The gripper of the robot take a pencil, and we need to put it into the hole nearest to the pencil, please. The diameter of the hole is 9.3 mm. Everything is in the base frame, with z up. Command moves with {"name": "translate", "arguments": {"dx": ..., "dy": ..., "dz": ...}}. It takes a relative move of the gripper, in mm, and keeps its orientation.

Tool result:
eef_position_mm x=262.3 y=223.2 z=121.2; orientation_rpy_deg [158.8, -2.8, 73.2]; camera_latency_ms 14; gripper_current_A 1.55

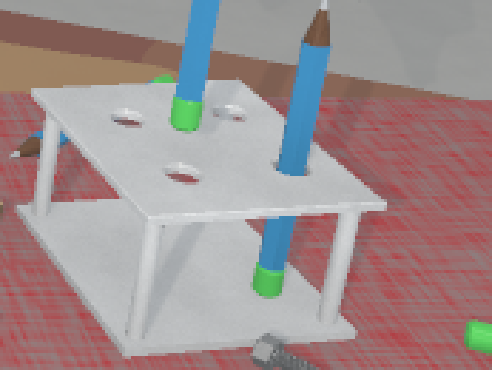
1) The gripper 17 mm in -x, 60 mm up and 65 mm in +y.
{"name": "translate", "arguments": {"dx": -17.0, "dy": 65.0, "dz": 60.0}}

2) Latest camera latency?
14 ms
